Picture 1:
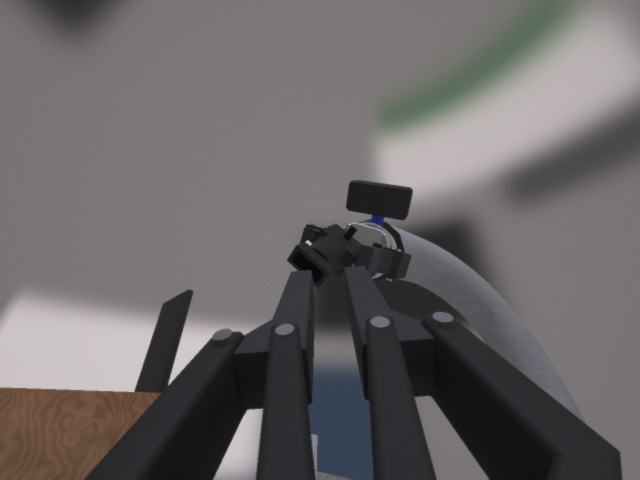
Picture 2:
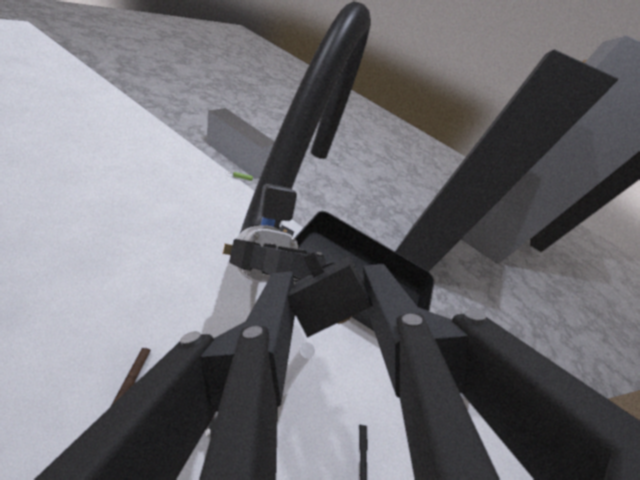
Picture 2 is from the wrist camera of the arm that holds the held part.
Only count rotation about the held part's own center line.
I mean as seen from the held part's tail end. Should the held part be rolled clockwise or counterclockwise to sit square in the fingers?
Clockwise

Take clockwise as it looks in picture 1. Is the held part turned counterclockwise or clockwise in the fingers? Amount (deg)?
23° clockwise
